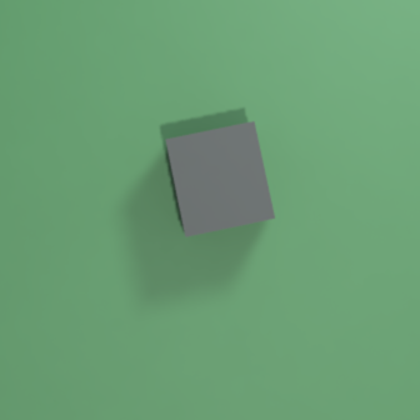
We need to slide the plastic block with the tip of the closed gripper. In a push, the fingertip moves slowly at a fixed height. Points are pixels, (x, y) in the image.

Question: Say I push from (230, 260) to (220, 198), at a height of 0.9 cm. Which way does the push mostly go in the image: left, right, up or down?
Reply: up

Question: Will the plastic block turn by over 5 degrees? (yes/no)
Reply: no
